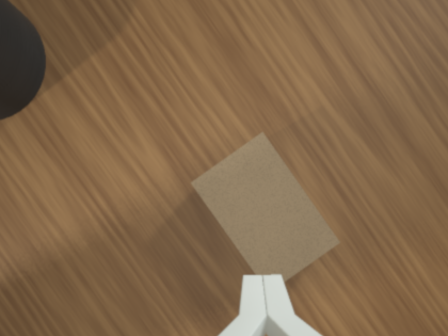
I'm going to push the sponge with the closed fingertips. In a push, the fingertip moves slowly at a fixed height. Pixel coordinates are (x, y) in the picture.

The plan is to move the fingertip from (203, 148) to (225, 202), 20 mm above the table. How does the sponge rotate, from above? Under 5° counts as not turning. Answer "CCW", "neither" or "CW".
CCW
